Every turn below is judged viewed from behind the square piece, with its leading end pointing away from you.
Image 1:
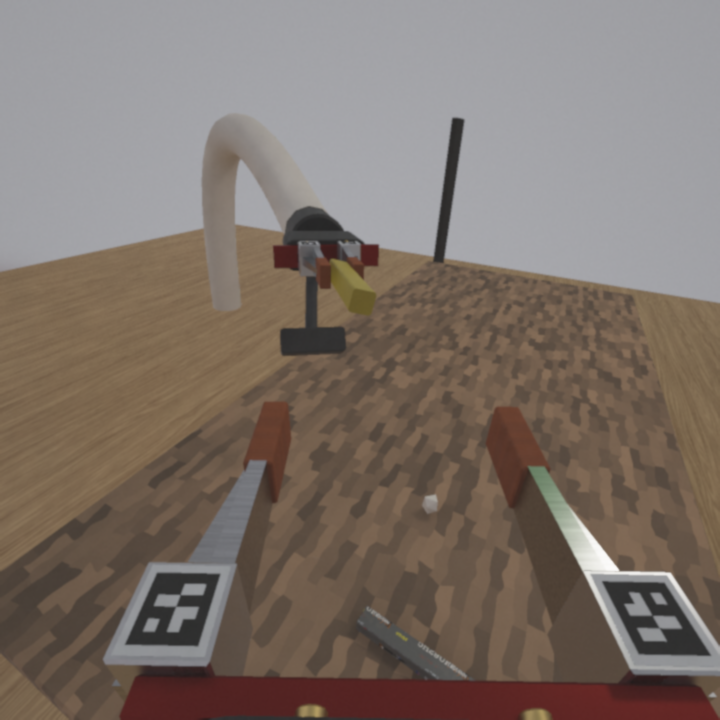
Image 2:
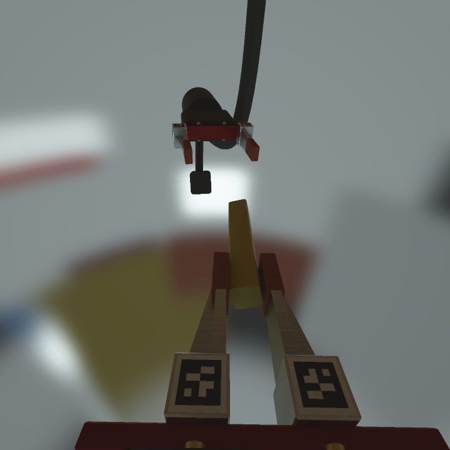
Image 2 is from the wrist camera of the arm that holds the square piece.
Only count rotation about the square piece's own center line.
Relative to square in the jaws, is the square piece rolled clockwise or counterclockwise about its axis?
Counterclockwise
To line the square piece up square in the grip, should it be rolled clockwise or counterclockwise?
Clockwise
